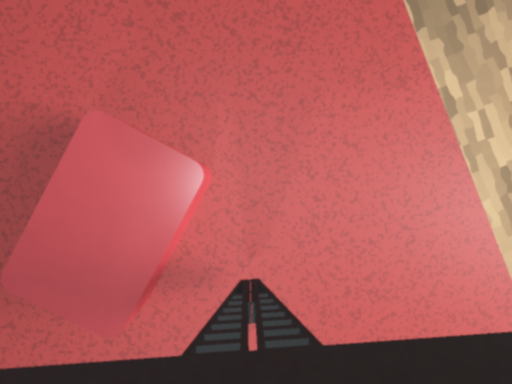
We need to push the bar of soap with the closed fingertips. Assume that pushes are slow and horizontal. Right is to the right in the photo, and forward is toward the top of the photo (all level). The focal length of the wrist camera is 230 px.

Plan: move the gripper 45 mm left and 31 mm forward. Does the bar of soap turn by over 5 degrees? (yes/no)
yes

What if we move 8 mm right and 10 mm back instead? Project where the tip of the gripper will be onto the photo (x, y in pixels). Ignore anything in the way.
(265, 307)
